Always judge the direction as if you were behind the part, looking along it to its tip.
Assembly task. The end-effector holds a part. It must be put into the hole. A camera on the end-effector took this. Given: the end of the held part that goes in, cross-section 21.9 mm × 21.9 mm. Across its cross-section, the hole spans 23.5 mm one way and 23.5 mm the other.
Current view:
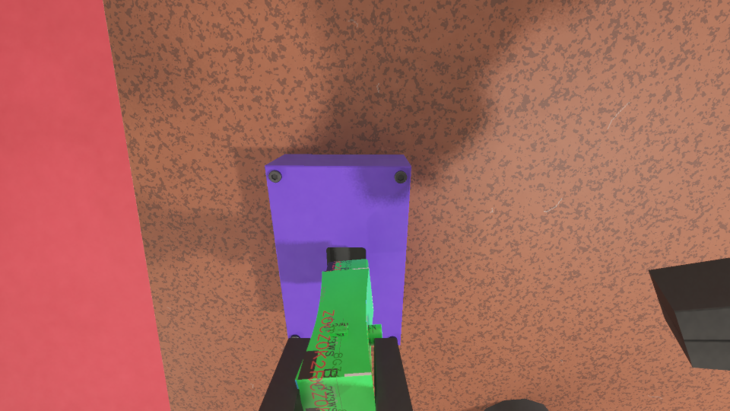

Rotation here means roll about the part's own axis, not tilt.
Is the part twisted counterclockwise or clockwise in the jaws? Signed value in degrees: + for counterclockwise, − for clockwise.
+6
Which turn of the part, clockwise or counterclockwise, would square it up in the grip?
clockwise
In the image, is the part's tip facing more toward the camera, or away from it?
away
